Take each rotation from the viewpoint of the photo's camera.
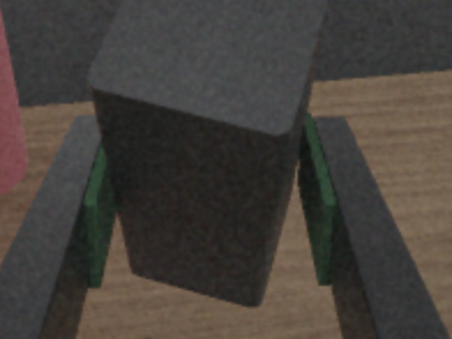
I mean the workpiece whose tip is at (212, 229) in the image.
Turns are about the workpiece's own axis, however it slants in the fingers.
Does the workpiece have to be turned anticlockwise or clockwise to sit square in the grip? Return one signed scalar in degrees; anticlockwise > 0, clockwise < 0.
17
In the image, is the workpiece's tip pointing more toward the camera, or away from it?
away
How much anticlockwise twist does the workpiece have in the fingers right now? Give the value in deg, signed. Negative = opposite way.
-17
